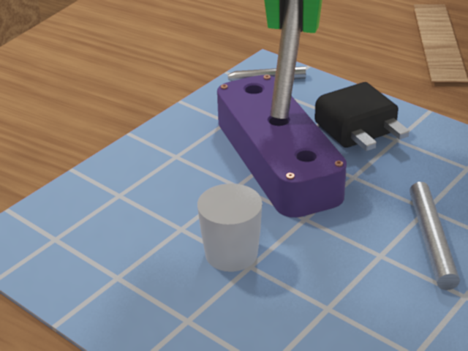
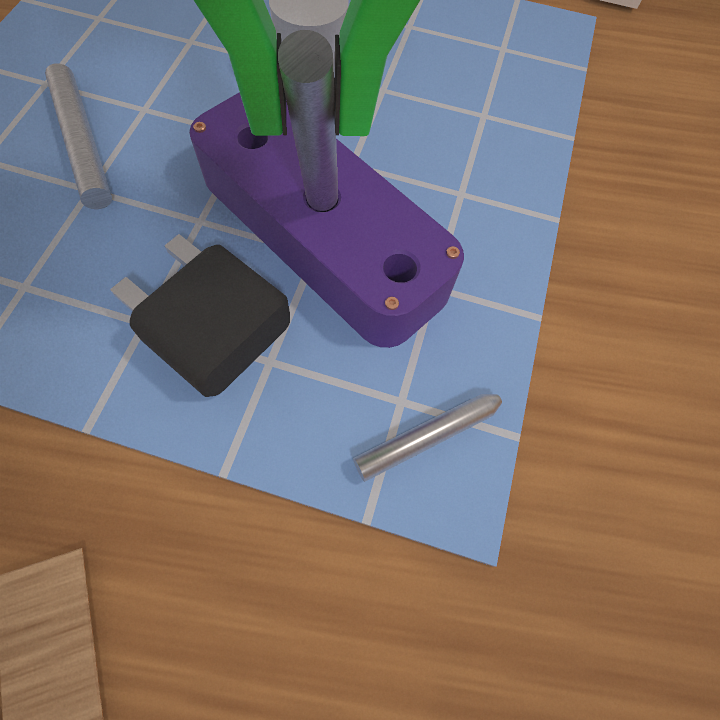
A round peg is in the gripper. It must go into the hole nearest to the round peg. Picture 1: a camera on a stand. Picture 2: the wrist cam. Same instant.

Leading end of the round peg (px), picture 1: (279, 115)
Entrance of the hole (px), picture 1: (278, 119)
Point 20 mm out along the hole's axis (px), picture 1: (278, 87)
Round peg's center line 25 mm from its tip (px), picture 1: (285, 70)
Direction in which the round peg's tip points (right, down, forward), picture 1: [-0.12, 0.94, 0.31]
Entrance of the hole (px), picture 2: (322, 197)
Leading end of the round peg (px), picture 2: (322, 195)
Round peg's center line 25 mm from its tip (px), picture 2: (317, 159)
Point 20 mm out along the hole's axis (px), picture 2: (320, 148)
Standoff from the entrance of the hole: 1.9 mm
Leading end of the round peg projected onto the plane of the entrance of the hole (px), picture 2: (322, 199)
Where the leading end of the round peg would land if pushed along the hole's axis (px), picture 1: (279, 118)

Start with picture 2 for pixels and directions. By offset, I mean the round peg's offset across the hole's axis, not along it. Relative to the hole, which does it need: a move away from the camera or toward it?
away

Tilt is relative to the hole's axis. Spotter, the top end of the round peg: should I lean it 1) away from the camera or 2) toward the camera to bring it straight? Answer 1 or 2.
1

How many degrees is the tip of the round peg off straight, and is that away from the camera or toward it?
20°, away from the camera

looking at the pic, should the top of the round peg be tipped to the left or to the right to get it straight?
right
